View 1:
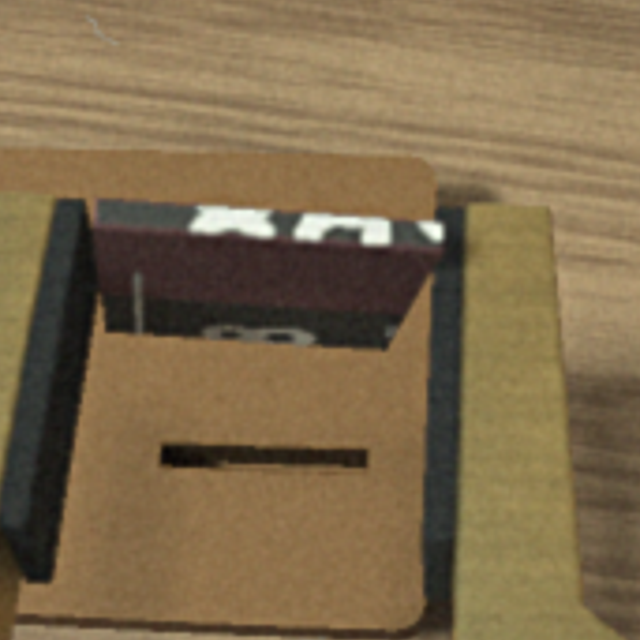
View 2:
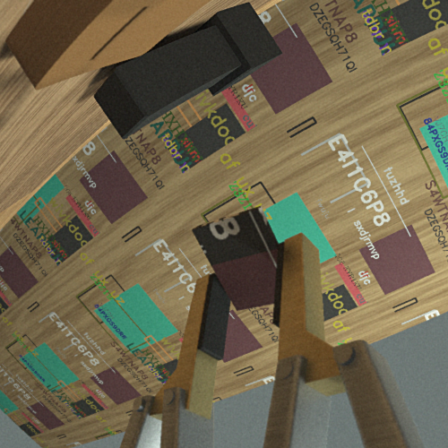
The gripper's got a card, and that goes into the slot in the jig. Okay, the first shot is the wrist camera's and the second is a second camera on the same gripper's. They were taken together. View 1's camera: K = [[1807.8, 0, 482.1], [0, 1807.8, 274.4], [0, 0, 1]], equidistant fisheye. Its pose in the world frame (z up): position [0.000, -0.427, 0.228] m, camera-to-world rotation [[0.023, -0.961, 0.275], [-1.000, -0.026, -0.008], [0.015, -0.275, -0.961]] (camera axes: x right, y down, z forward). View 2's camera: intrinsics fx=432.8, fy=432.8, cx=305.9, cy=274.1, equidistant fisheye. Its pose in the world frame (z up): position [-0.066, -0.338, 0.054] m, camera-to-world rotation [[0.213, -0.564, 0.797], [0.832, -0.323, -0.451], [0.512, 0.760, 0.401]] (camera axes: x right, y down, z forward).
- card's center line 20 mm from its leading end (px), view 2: [253, 273]
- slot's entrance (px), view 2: [116, 35]

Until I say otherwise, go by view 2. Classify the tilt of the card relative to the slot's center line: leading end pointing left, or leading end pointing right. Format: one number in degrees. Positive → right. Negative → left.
8

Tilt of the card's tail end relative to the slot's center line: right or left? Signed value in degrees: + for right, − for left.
-8
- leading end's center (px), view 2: [224, 218]
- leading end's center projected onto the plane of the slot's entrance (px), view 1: [305, 458]
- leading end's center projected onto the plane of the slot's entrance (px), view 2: [106, 45]

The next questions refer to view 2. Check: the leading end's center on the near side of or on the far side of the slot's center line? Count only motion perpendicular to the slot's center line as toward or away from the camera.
far side

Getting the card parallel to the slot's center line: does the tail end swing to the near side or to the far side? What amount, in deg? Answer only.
5° to the near side
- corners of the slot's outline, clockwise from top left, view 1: [161, 442], [368, 449], [367, 472], [160, 465]
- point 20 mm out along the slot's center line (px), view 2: [154, 91]
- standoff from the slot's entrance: 0.0618 m
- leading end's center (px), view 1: [246, 330]
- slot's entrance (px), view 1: [263, 457]
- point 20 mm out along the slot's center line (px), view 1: [244, 424]

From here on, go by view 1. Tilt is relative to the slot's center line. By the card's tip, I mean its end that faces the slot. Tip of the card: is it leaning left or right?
Left.
